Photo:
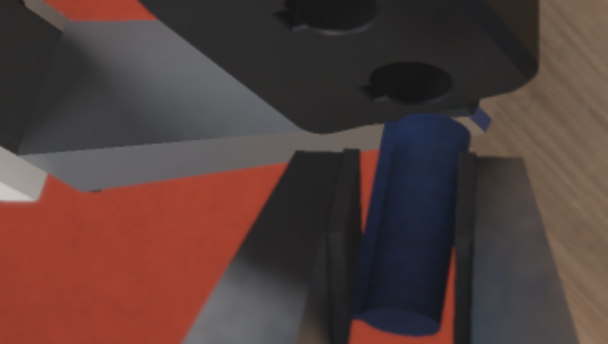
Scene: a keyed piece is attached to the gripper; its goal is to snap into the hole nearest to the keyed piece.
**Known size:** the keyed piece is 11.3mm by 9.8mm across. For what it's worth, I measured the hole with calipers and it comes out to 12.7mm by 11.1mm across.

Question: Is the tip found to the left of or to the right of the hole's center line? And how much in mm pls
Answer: 3.3 mm right
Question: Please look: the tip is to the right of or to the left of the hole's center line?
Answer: right
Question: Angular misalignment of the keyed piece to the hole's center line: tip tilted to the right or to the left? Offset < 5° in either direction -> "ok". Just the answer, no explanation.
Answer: right
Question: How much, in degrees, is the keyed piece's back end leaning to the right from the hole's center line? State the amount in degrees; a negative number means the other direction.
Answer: -7
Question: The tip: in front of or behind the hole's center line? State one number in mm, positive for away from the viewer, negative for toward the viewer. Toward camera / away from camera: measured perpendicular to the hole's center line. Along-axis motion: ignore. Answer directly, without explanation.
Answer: -4.8
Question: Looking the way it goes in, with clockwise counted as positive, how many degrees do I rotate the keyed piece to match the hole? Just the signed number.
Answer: -28
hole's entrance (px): [411, 84]
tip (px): [434, 131]
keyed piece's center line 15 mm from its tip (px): [415, 237]
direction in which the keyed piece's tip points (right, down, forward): [0.13, -0.88, 0.45]
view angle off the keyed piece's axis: 63°
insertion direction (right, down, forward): [0.02, -0.89, 0.46]
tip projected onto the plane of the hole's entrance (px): [436, 67]
